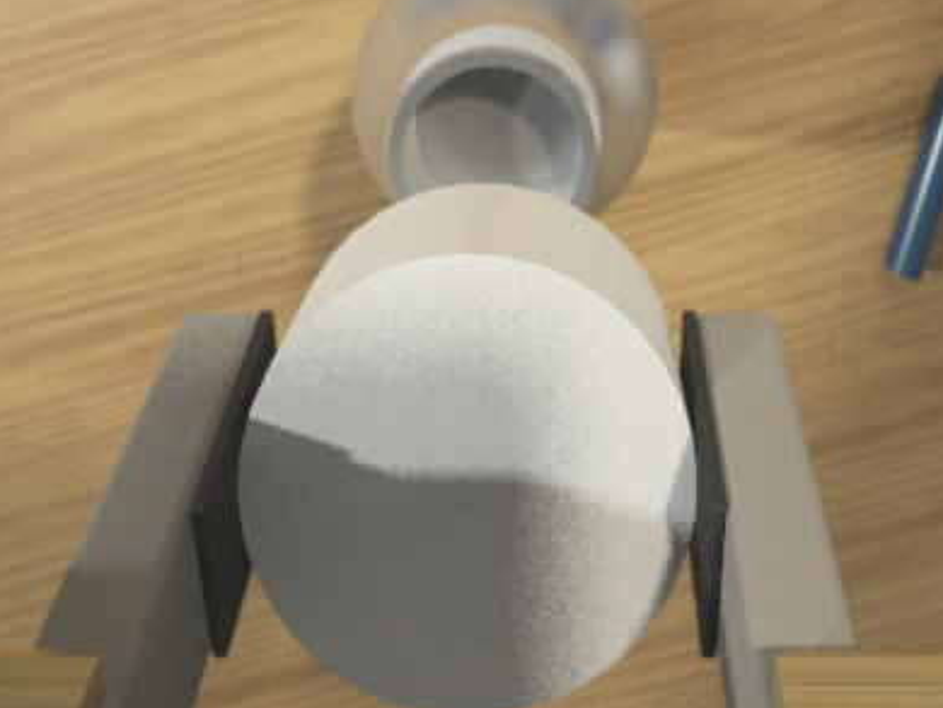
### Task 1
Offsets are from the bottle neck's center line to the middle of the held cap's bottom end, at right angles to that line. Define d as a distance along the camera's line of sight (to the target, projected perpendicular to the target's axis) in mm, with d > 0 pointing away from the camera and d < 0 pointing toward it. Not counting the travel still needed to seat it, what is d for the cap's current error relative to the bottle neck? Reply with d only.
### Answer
6

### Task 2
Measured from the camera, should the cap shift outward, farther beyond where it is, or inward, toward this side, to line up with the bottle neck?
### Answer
Inward

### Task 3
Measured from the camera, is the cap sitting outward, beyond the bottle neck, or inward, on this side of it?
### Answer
Outward

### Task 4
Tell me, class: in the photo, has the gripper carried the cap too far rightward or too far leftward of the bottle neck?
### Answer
It has carried it too far rightward.

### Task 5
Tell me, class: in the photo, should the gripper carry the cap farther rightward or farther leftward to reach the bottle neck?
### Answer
It should carry it farther leftward.

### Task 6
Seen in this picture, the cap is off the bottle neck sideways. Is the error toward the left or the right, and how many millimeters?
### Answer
Toward the right, 3 mm
